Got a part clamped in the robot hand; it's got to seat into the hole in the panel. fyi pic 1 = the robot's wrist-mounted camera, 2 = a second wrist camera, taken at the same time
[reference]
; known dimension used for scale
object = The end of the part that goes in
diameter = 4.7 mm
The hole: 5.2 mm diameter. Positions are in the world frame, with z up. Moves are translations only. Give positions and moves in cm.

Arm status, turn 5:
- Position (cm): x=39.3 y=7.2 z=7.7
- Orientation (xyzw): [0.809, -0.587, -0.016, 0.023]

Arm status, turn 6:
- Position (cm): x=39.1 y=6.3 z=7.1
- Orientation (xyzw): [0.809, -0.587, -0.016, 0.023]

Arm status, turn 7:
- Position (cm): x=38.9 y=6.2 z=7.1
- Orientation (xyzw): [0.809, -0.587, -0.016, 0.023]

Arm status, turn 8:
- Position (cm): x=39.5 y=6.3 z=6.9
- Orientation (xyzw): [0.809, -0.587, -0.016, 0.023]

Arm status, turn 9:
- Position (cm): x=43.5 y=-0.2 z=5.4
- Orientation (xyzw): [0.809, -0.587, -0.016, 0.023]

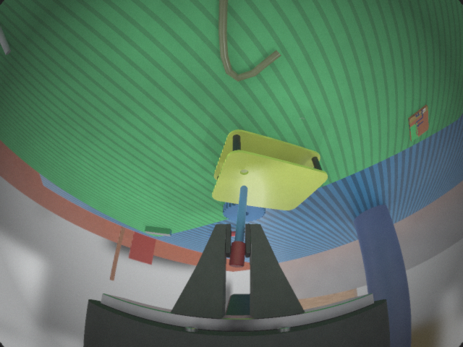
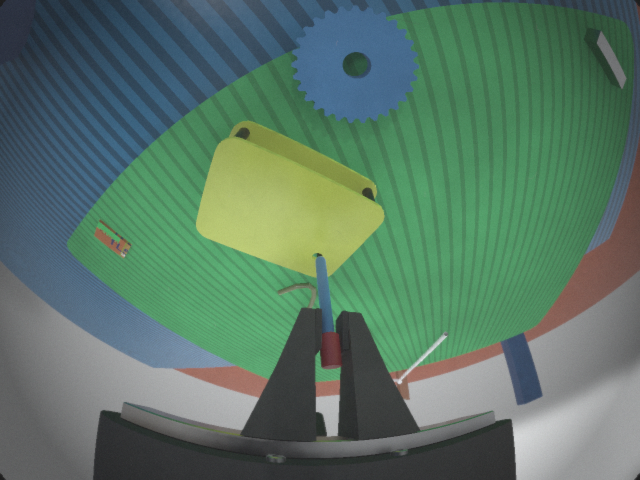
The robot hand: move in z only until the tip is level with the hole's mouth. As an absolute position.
x=43.5 y=-0.2 z=4.8
